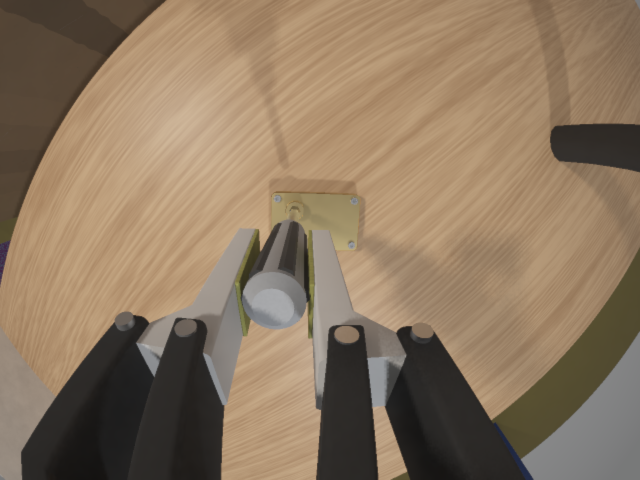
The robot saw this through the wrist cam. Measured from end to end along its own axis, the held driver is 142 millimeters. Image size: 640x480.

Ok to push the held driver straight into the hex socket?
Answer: Yes. It's lined up and straight, so guide it straight in.

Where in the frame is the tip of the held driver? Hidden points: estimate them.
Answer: [294, 213]

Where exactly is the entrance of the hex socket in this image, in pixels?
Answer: [294, 210]

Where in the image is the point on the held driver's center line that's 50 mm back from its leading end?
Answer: [290, 227]

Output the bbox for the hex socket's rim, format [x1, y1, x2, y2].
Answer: [289, 206, 300, 215]

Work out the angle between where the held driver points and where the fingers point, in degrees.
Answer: 11°

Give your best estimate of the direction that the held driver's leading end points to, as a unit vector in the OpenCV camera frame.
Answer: [-0.06, -0.25, 0.97]

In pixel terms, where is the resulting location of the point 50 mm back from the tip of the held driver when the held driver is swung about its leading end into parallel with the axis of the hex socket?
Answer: [290, 227]

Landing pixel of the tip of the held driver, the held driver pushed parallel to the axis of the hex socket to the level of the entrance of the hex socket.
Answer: [294, 210]
